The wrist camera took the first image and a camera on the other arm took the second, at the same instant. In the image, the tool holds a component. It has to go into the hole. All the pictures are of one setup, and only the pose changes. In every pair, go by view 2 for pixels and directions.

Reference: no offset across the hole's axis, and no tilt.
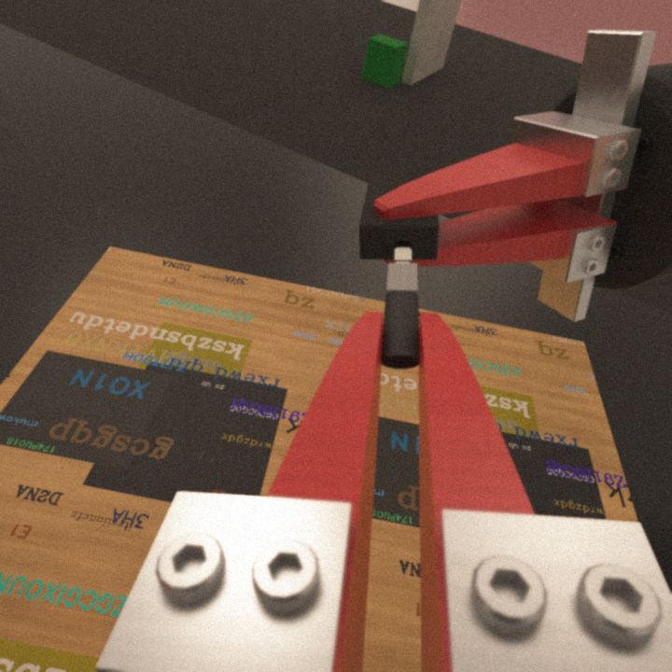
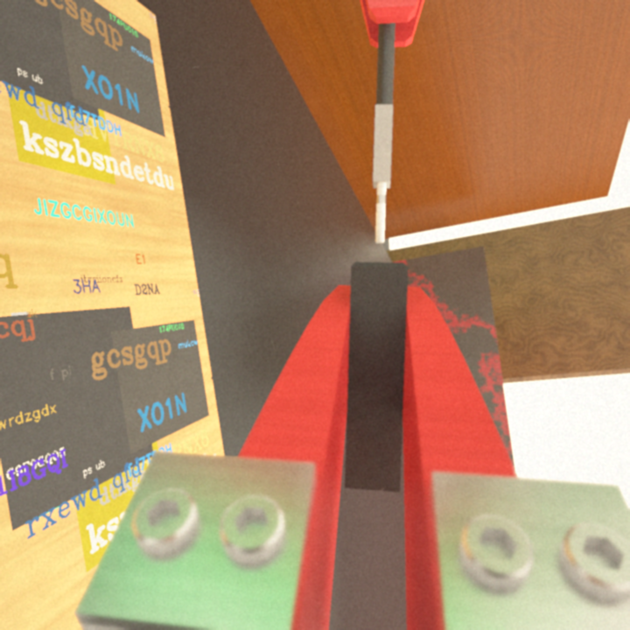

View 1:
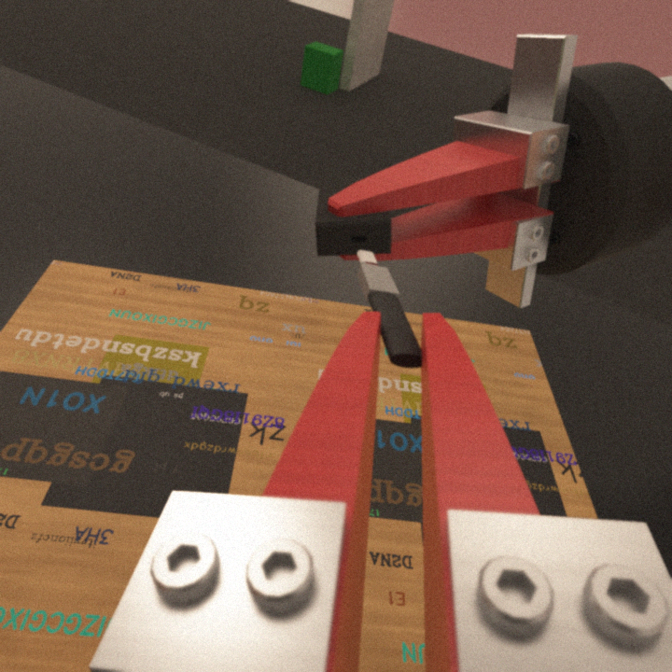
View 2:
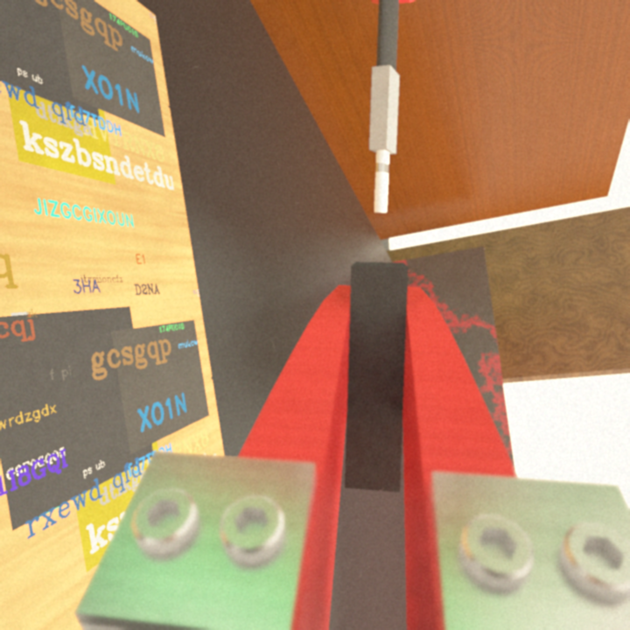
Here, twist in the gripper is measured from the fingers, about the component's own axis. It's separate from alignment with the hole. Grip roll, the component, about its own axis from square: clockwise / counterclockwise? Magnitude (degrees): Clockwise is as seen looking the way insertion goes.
15° clockwise
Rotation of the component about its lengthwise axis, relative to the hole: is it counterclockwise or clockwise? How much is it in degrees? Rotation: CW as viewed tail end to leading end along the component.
15° clockwise
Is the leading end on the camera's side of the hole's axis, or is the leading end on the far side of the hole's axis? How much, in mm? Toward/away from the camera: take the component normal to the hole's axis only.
1.6 mm to the camera's side
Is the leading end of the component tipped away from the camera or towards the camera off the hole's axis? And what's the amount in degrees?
7° away
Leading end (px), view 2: (380, 212)
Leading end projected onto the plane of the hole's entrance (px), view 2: (378, 263)
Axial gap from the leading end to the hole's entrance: 10.2 mm

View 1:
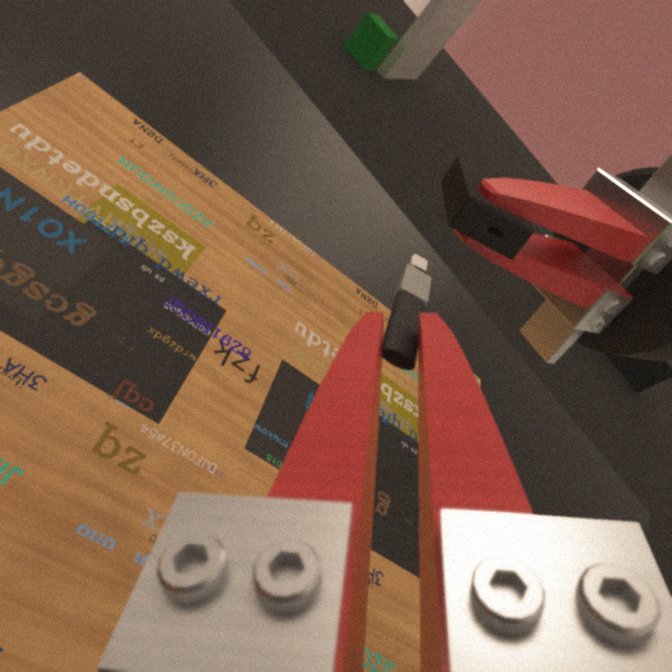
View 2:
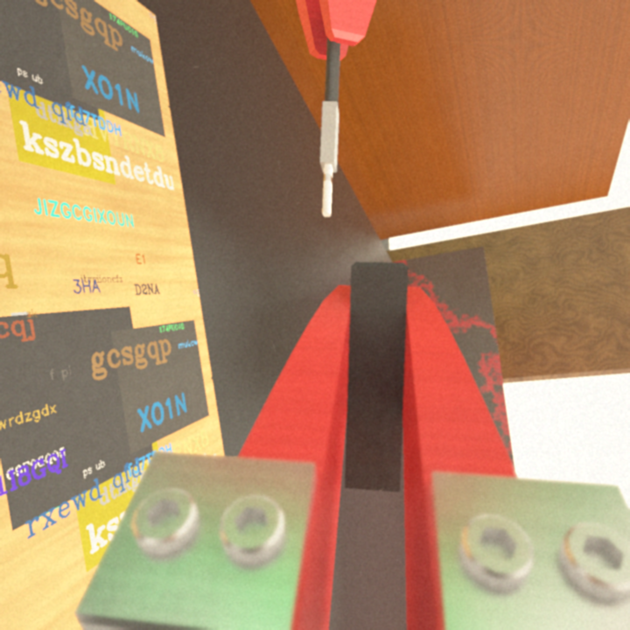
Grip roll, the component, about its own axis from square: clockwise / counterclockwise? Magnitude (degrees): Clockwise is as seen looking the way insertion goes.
28° clockwise
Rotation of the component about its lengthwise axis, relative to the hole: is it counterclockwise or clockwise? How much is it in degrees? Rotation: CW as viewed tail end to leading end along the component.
1° counterclockwise
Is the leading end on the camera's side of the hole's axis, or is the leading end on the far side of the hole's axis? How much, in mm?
18.0 mm to the far side
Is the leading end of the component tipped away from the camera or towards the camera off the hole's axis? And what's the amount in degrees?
7° towards
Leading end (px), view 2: (326, 214)
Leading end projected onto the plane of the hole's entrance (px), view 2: (325, 265)
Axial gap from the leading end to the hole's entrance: 12.2 mm

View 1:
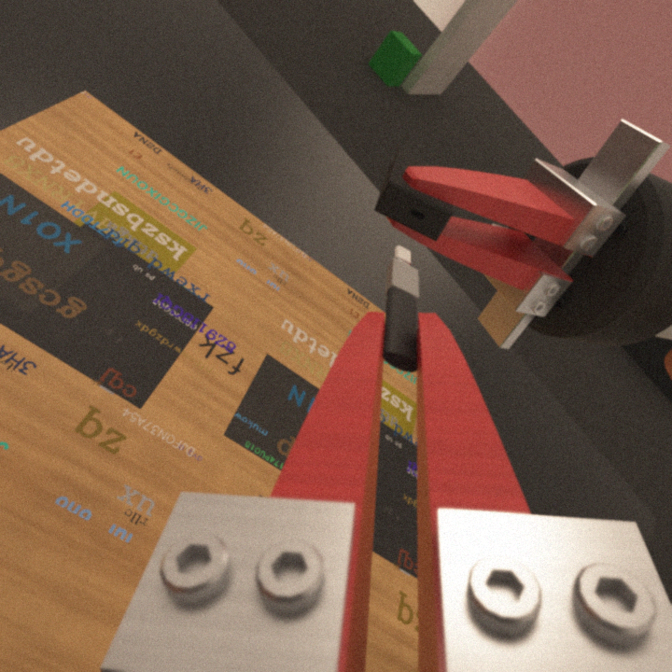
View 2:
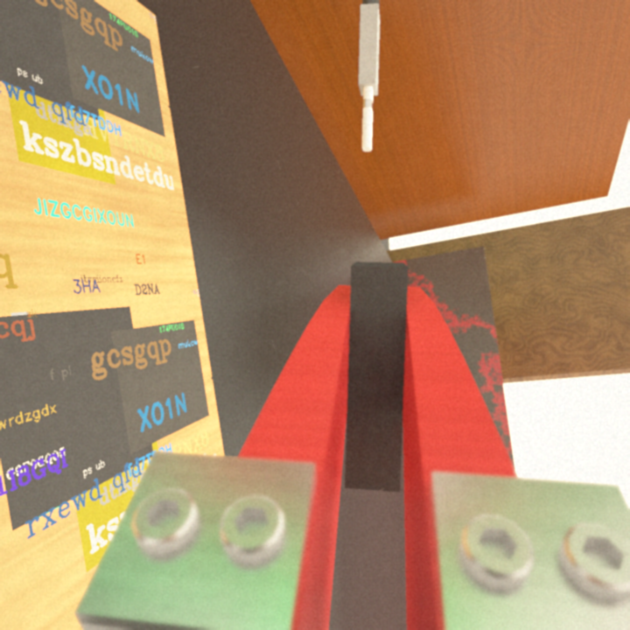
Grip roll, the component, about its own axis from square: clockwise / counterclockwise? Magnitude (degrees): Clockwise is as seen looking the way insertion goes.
29° clockwise
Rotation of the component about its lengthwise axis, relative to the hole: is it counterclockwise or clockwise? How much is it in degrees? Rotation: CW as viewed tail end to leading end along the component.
2° clockwise
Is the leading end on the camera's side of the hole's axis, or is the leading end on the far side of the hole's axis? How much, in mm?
1.6 mm to the far side
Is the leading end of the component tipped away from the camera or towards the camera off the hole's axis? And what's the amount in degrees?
3° away
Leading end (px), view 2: (366, 149)
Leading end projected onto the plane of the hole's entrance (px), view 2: (363, 263)
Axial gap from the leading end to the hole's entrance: 23.3 mm
